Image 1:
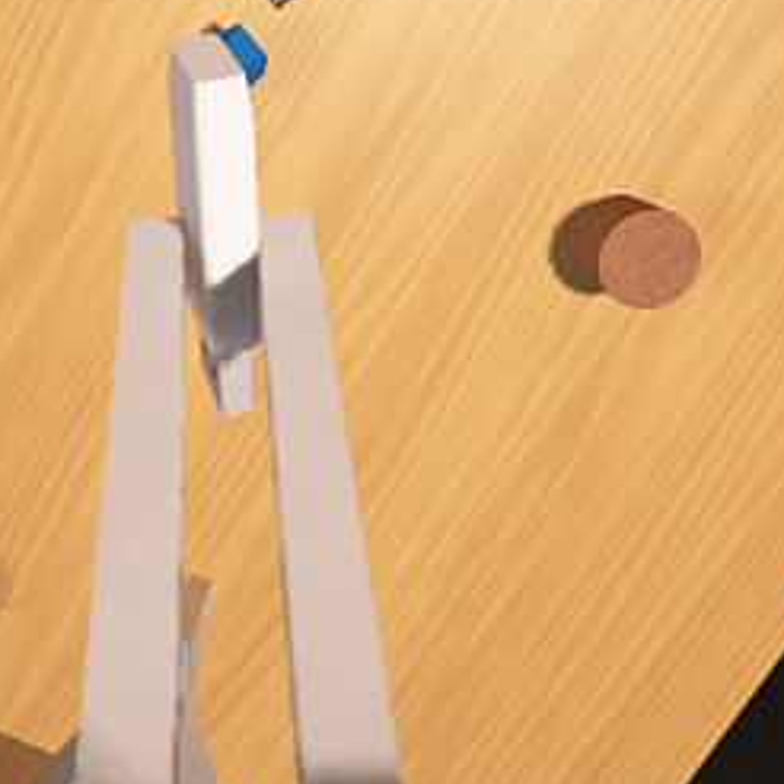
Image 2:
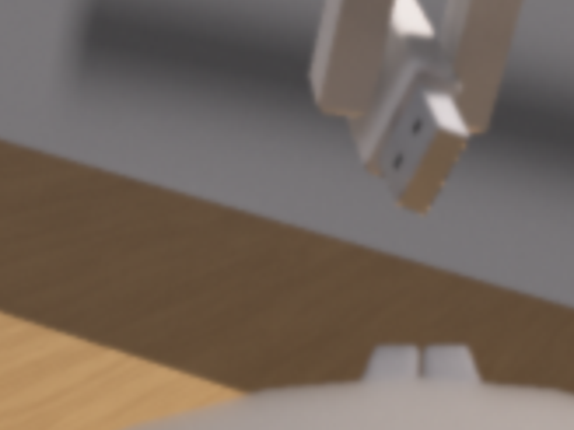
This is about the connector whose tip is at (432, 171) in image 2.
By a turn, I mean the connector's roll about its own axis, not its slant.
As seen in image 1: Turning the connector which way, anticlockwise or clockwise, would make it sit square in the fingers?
clockwise
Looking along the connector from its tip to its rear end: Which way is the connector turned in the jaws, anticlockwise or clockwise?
clockwise
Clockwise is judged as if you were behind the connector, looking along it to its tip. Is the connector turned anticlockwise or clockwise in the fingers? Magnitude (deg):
14° anticlockwise
